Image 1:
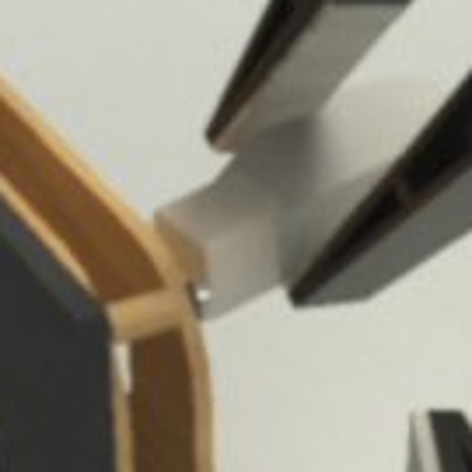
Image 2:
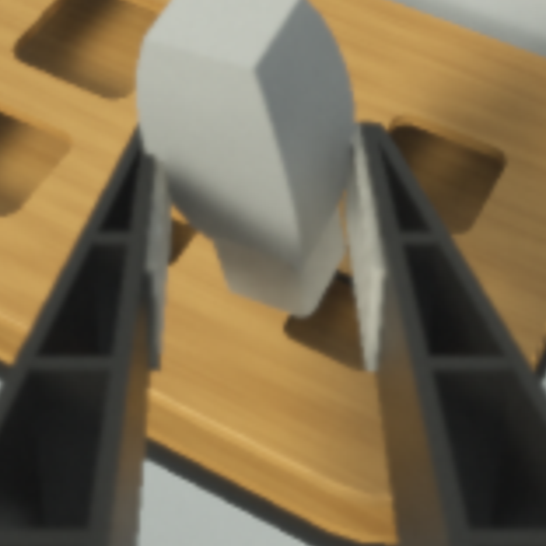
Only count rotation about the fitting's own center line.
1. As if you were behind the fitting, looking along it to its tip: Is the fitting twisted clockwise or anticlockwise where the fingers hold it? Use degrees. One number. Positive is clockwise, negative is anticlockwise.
28.0
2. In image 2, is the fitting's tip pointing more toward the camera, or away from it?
away
